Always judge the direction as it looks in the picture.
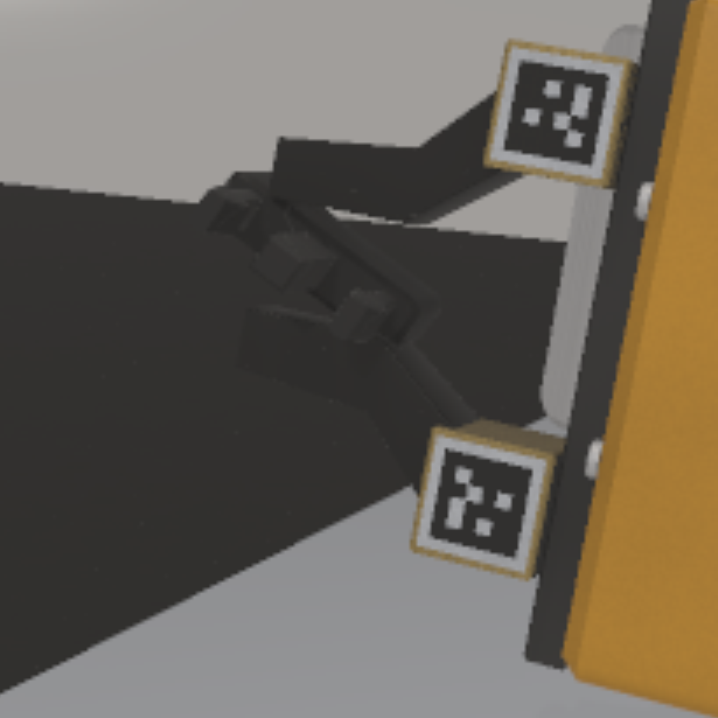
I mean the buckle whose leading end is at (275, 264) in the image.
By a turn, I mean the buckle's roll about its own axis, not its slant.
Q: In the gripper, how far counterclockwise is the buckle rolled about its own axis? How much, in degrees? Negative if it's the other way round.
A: -25
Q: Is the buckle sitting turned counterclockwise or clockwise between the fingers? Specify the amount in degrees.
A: Clockwise, 25°
